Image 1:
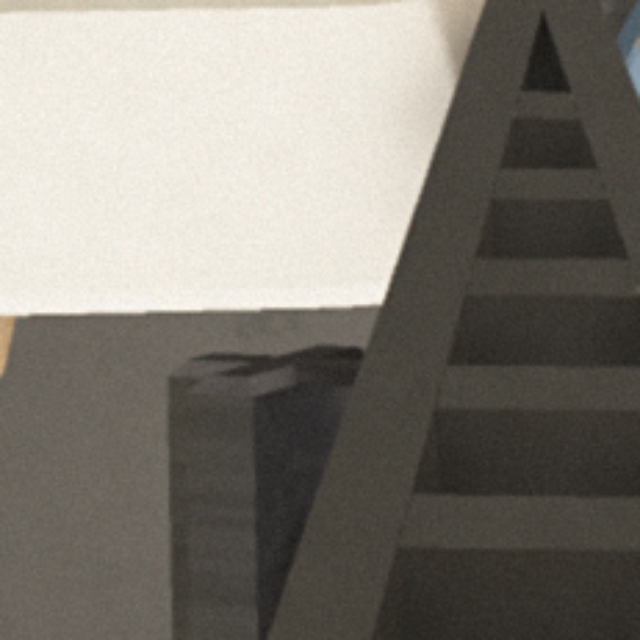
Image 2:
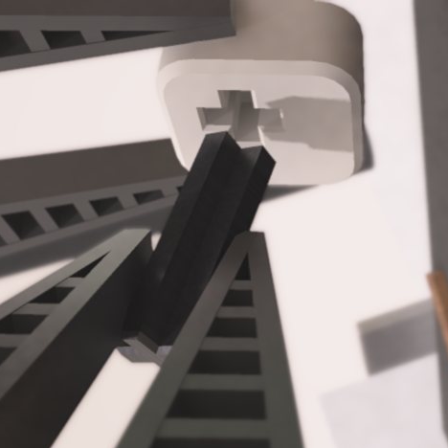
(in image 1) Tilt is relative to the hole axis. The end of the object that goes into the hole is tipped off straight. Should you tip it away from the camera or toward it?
toward
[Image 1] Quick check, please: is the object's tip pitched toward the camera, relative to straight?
No
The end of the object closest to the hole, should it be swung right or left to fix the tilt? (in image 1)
It should be swung left.
